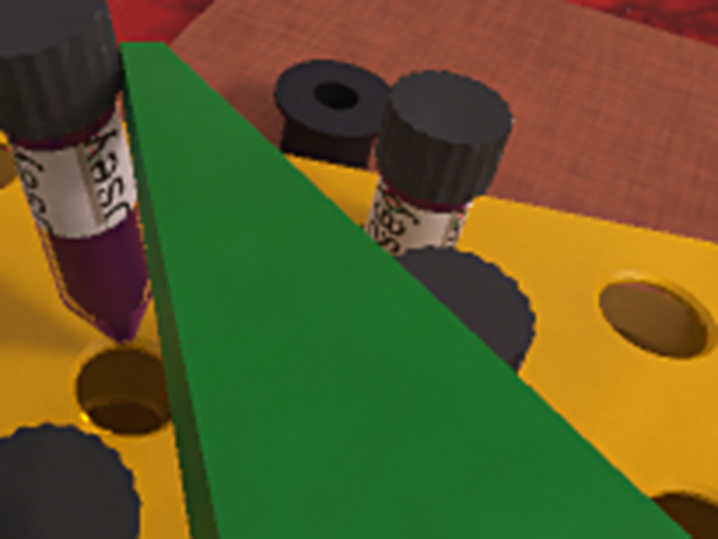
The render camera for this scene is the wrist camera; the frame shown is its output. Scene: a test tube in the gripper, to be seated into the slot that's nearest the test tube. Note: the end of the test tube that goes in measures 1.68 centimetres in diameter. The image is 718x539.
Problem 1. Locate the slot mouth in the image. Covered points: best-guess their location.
[127, 384]
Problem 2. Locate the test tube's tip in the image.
[124, 334]
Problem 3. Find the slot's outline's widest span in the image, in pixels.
107 px
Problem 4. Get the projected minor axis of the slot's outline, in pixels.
91 px
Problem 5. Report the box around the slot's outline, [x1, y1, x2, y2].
[75, 340, 180, 432]
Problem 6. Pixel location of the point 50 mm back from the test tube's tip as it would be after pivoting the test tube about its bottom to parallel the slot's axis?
[140, 113]
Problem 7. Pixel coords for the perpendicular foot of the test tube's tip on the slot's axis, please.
[130, 354]
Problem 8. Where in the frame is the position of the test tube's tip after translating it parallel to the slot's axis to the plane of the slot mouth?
[121, 364]
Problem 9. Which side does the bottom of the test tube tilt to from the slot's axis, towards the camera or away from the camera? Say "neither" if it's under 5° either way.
neither
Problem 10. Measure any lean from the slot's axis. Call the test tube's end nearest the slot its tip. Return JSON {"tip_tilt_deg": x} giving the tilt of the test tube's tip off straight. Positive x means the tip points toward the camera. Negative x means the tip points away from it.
{"tip_tilt_deg": -2}
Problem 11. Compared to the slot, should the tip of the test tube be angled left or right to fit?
Left.
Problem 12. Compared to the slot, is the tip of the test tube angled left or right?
Right.
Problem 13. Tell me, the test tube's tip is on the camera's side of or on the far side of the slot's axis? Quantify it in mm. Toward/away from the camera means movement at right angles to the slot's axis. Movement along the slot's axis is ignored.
far side, 3.9 mm
